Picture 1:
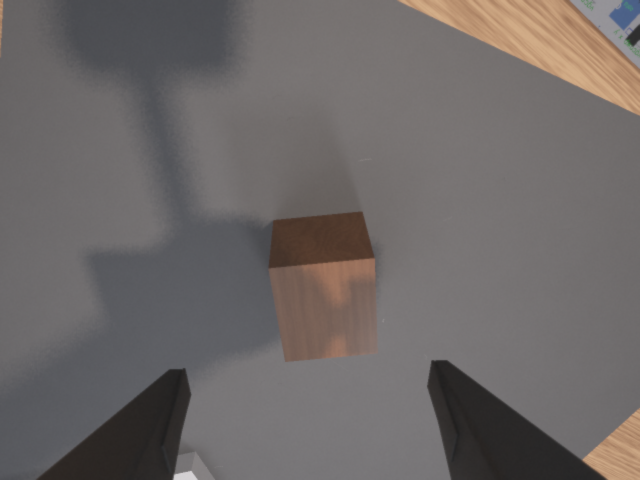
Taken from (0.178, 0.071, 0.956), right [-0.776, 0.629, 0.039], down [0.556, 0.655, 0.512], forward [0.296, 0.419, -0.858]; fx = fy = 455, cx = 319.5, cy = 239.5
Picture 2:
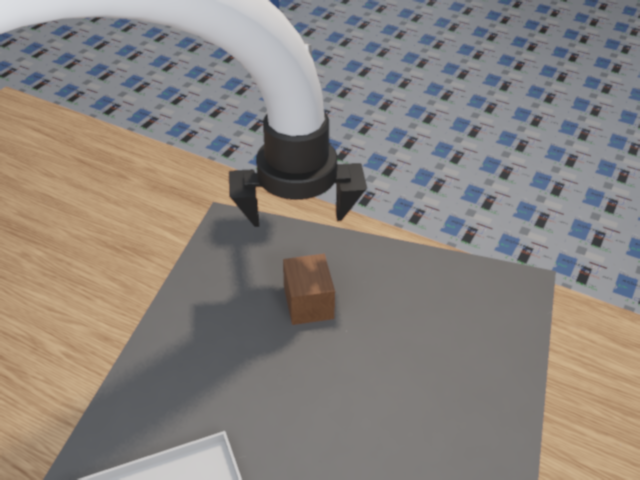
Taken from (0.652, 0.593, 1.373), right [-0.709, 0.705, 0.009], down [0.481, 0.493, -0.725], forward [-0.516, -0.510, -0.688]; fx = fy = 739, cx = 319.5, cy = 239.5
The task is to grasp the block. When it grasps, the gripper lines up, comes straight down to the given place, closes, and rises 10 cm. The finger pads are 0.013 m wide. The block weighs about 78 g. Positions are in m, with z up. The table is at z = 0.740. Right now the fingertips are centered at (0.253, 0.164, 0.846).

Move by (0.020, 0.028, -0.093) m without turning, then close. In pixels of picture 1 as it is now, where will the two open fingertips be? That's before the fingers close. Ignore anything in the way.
(235, 293) and (383, 289)

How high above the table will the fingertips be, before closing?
0.013 m

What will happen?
It's held firmly, and lifts cleanly.

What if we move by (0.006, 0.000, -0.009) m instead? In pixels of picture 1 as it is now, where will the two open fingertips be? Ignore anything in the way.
(183, 369) and (410, 361)

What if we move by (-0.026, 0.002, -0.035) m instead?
(256, 283) and (465, 277)

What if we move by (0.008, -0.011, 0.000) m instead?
(146, 374) and (391, 365)

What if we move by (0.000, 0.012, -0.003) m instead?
(215, 391) and (444, 383)
